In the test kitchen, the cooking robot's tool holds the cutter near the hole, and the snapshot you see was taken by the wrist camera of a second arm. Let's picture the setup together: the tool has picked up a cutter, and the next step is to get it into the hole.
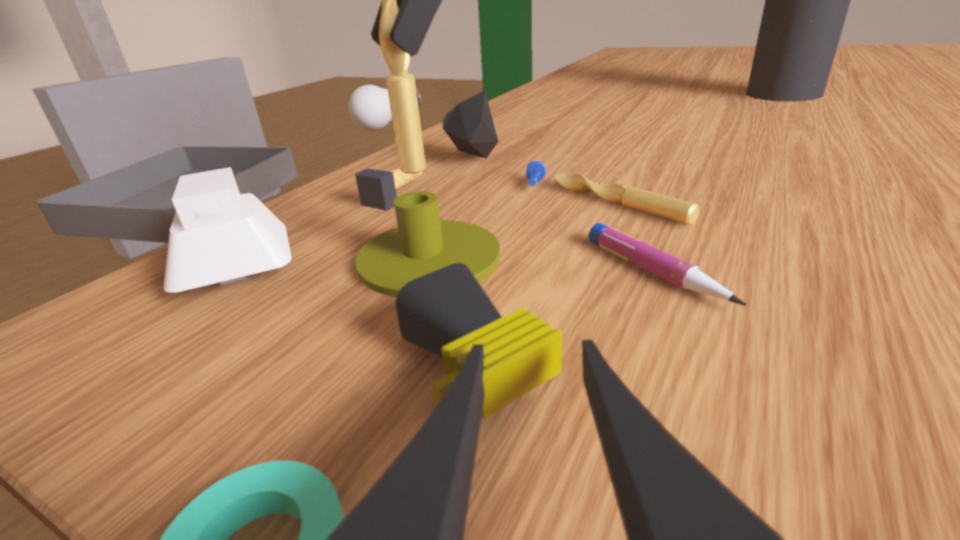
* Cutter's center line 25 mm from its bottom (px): [405, 117]
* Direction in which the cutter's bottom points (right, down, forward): [0.07, 0.86, 0.51]
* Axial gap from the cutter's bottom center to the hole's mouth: 14.6 mm
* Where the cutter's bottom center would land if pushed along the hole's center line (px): [417, 198]

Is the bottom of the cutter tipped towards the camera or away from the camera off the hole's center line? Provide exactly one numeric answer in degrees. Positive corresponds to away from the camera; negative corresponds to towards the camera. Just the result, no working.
0

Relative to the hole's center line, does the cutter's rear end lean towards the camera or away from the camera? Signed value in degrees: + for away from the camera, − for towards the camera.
0
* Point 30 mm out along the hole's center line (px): [407, 139]

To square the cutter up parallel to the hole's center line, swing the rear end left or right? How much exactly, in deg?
0 degrees
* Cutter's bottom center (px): [413, 170]
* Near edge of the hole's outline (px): [416, 204]
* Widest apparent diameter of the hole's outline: 26 px
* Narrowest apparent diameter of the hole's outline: 10 px
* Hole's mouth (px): [415, 199]

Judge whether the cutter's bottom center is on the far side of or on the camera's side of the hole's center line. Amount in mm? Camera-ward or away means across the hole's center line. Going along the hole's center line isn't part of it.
0.6 mm to the far side
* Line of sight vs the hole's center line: 69 degrees
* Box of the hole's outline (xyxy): [402, 194, 428, 204]
